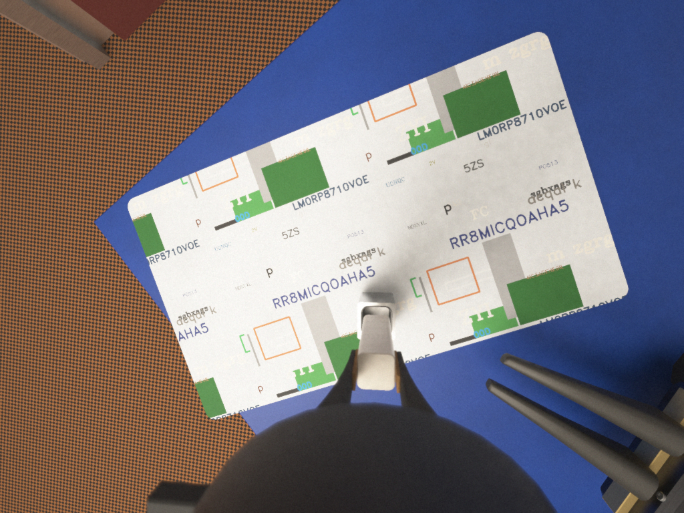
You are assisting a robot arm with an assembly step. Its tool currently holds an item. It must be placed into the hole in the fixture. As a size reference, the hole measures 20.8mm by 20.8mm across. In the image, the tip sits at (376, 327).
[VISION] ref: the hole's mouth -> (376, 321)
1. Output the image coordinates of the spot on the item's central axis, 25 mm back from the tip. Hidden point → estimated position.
(376, 339)

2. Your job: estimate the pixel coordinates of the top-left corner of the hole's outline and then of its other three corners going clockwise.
(362, 307), (390, 307), (390, 335), (362, 334)

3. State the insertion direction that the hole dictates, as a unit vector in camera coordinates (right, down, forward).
[0.11, -0.08, 0.99]

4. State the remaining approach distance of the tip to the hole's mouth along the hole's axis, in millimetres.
Hard to tell from this far: about 0 to 18 mm. A closer look would settle it.

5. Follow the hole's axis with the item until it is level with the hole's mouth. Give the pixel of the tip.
(376, 322)

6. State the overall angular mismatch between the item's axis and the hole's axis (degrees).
0°
